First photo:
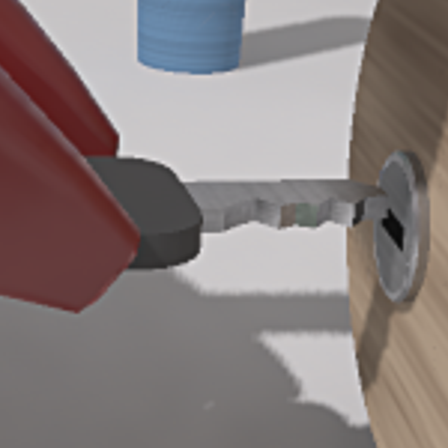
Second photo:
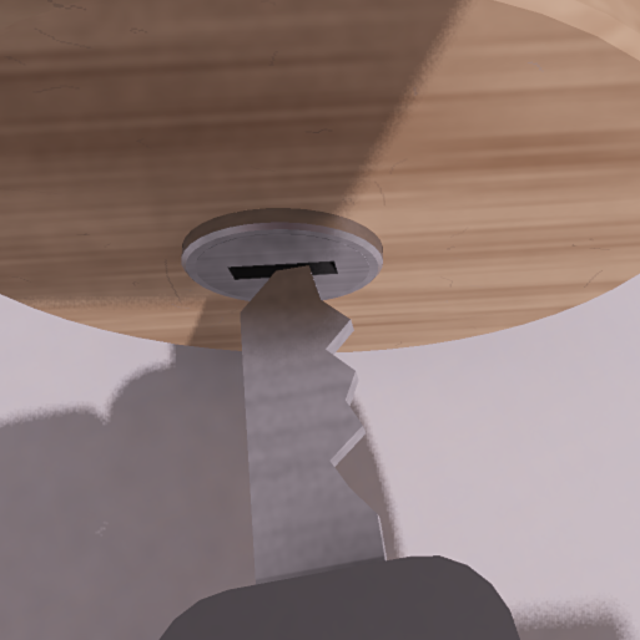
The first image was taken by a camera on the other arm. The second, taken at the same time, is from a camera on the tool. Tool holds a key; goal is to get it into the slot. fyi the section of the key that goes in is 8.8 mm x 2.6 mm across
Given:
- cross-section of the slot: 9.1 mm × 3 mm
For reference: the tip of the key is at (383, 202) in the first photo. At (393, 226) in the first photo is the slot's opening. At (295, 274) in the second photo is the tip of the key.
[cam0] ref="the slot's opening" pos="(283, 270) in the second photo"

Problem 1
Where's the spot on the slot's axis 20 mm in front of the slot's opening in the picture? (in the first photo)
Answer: (217, 224)
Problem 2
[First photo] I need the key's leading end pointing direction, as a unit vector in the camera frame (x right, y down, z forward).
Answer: [0.95, -0.02, 0.30]
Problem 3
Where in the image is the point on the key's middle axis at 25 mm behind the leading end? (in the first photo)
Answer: (160, 207)
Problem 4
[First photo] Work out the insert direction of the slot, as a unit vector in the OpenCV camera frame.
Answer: [0.98, 0.02, 0.20]
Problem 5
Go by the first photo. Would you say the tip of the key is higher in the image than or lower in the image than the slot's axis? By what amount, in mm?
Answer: higher, 2.7 mm
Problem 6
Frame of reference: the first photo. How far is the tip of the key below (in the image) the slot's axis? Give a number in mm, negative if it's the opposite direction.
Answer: -2.7
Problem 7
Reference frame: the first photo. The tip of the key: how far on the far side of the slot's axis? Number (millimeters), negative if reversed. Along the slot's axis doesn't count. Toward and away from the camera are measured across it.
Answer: -2.6
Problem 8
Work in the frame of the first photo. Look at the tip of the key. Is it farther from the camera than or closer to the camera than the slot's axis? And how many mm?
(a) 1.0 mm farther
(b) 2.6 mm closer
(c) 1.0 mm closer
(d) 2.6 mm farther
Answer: b
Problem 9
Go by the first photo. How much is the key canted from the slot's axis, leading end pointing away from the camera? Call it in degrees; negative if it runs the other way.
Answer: 6
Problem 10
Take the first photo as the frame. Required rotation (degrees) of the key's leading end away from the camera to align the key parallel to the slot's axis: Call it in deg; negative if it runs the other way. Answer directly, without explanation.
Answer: -6
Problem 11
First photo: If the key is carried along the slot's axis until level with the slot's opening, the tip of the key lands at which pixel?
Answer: (400, 202)
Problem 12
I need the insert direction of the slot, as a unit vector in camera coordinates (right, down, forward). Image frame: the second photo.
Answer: [-0.05, -0.86, 0.50]
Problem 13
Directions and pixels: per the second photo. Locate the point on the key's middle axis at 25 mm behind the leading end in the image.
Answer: (328, 620)
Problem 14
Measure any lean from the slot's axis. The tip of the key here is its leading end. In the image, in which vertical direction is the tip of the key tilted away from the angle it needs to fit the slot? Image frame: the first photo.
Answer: Up
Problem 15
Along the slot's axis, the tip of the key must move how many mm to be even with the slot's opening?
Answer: 1.9 mm
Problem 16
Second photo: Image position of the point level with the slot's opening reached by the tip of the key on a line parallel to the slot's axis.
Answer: (295, 253)
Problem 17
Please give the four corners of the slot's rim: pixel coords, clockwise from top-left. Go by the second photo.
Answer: (227, 266), (334, 260), (338, 273), (234, 279)
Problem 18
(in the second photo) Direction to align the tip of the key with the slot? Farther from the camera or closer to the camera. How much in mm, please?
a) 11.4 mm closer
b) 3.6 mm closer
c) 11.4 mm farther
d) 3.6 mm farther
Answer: d
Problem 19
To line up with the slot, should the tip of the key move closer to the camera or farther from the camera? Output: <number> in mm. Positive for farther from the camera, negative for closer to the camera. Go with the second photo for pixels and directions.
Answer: 3.6
